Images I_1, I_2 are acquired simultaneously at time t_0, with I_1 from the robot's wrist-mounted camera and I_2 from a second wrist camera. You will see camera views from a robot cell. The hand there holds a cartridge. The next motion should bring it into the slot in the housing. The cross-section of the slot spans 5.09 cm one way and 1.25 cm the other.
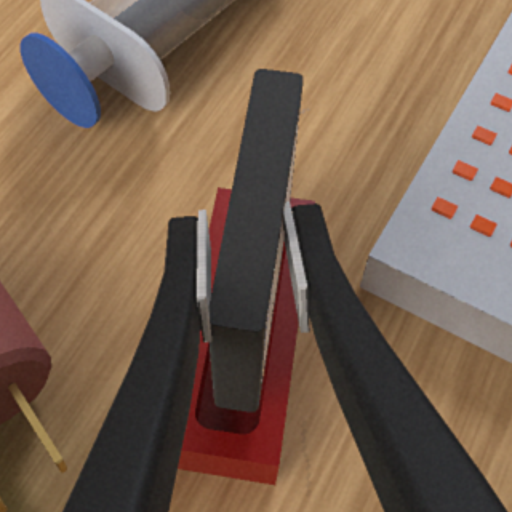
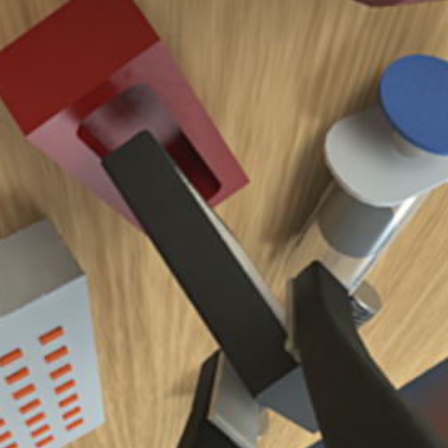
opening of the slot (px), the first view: (245, 312)
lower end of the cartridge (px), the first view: (254, 295)
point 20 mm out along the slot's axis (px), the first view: (247, 262)
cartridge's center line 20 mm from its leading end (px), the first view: (256, 249)
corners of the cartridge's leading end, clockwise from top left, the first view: (251, 193), (290, 198), (257, 413), (213, 406)
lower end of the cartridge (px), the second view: (174, 202)
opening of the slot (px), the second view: (160, 164)
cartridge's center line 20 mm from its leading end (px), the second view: (238, 298)
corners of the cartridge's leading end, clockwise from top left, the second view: (97, 161), (145, 126), (231, 232), (195, 257)
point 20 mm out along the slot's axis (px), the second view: (225, 260)
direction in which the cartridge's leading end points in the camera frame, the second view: [-0.54, -0.79, 0.28]
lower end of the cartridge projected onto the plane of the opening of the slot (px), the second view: (153, 170)
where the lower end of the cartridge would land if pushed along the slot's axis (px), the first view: (253, 311)

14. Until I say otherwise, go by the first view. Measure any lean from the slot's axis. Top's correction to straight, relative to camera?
4° away from the camera.

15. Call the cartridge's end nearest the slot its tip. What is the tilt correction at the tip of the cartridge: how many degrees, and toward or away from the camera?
4° toward the camera

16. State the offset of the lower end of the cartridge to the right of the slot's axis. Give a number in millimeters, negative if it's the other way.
1.6

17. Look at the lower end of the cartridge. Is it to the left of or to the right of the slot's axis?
right

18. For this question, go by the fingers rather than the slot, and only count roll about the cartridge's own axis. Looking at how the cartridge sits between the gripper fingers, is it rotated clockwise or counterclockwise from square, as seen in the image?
Clockwise

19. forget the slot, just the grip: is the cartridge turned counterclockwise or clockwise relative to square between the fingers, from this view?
clockwise

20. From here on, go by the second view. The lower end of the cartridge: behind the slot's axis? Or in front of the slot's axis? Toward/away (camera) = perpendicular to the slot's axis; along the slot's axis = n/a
behind

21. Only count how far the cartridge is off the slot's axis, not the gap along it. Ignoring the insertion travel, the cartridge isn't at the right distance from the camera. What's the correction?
Bring it closer to the camera.
